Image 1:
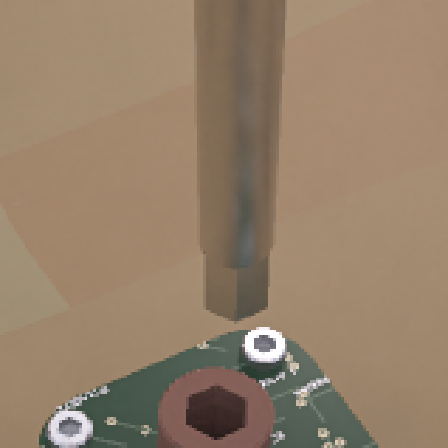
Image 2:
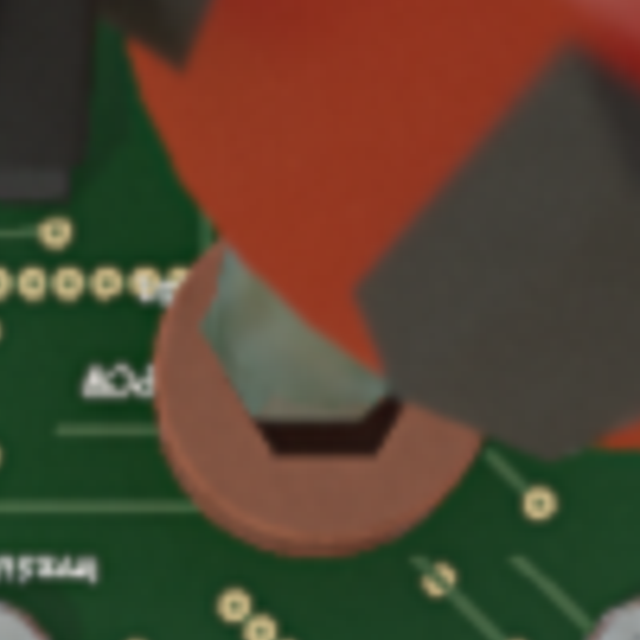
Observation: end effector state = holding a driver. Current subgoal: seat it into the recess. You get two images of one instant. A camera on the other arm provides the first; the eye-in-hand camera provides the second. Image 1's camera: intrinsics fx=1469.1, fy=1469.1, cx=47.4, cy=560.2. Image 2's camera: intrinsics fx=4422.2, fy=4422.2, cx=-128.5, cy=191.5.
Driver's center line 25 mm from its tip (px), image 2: [375, 241]
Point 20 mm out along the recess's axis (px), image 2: [342, 319]
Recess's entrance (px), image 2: [324, 372]

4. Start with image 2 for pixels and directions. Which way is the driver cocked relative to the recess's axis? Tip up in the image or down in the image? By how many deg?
0.1° down
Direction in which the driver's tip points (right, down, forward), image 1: [0.10, 0.48, 0.87]
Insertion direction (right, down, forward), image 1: [0.05, 0.51, 0.86]

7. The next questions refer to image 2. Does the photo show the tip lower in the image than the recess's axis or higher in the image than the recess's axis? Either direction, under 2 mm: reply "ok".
ok

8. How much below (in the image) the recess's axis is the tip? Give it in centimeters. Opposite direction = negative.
+0.04
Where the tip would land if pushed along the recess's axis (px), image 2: [288, 382]
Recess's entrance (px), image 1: [216, 412]
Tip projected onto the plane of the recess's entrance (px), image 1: [225, 404]

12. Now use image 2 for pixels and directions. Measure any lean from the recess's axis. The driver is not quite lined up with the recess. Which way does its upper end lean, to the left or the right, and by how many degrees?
To the right, 3.7°
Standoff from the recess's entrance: 2.08 cm
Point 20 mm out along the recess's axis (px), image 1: [225, 309]
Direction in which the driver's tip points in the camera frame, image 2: [0.00, 0.15, 0.99]
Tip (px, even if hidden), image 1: [235, 296]
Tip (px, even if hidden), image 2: [303, 328]

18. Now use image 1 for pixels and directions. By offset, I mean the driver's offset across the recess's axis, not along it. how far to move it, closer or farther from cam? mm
closer, 1.2 mm

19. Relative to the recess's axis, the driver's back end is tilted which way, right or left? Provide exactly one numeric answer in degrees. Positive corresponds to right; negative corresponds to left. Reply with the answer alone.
-3.0

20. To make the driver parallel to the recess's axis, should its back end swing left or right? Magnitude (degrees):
3.0° right
